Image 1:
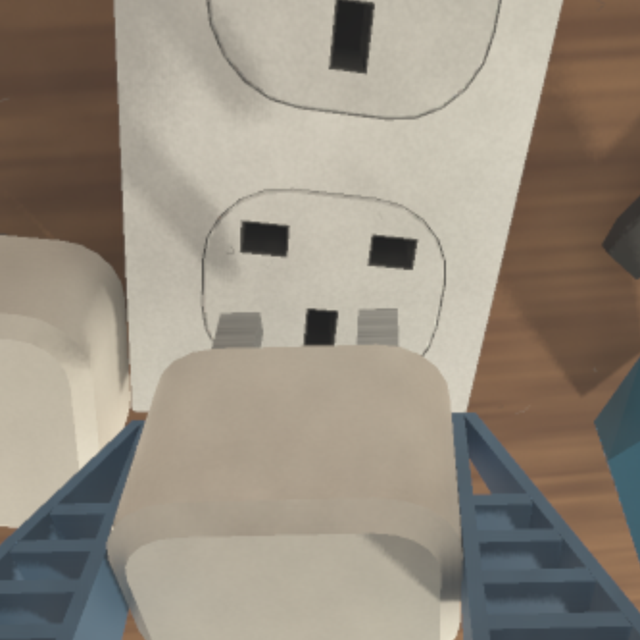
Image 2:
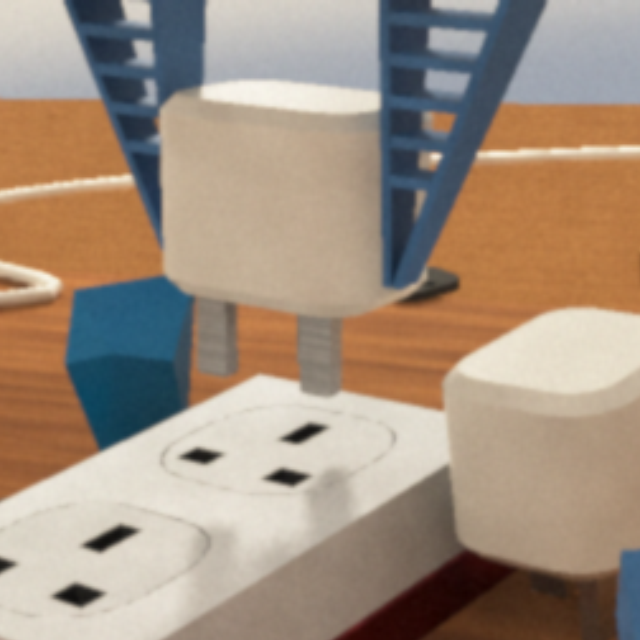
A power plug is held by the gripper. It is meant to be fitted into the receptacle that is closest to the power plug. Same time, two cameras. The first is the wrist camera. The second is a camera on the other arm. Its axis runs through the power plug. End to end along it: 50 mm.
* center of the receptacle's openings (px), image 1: (324, 296)
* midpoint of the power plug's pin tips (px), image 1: (316, 365)
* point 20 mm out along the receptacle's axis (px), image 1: (326, 352)
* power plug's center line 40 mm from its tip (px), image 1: (296, 552)
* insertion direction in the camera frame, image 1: [-0.09, -0.58, 0.81]
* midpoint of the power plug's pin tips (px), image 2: (295, 371)
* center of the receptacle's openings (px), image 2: (277, 447)
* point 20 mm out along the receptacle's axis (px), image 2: (262, 346)
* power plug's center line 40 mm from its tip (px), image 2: (297, 152)
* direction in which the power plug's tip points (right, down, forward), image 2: [-0.04, 0.91, 0.41]
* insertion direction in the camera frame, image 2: [0.09, 0.88, 0.47]
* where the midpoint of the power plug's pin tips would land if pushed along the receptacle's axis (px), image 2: (304, 435)
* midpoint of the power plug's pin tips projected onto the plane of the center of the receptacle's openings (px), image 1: (315, 328)
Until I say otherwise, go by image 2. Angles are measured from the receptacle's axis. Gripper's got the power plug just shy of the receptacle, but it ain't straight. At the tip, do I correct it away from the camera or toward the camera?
Away
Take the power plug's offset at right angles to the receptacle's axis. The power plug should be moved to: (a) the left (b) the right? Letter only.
a
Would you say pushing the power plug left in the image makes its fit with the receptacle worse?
No
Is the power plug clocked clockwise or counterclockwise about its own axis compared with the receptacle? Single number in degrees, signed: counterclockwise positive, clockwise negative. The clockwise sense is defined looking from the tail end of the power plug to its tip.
+10
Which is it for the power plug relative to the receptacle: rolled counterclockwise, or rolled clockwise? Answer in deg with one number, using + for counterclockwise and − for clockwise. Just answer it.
+10
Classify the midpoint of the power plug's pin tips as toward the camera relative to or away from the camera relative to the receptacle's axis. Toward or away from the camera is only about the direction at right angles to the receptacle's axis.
away
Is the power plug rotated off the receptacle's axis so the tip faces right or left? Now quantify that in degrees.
left, 8°
